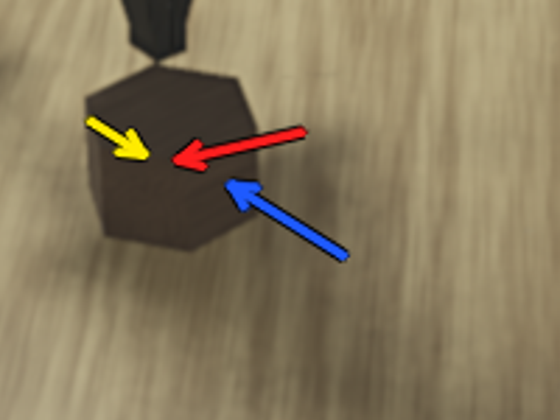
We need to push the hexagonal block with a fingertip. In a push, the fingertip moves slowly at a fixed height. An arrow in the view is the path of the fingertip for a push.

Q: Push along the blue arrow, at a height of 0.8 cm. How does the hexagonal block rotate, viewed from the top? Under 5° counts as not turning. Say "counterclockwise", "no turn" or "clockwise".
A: counterclockwise
